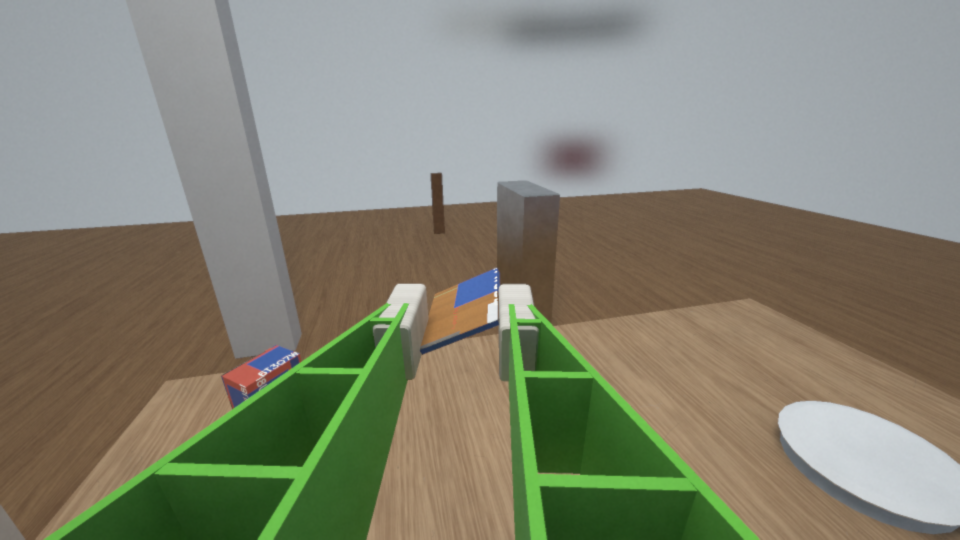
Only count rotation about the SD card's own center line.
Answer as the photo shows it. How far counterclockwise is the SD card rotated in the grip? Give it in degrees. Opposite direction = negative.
25.3
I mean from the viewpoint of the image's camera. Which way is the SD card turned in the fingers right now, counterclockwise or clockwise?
counterclockwise
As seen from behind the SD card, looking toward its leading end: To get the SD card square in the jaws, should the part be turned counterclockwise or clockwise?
clockwise
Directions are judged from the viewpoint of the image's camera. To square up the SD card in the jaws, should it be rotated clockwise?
yes
